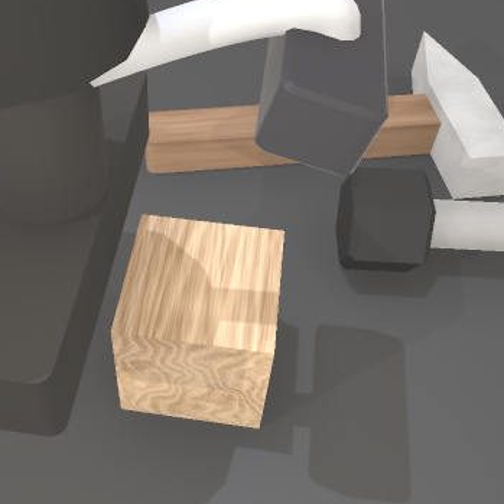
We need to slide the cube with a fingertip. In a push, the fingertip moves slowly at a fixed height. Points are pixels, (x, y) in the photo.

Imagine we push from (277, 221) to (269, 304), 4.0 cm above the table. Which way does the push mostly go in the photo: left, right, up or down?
down

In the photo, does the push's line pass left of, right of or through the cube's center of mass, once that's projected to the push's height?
Right of it

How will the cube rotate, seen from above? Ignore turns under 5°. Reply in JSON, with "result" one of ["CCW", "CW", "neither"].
{"result": "CW"}
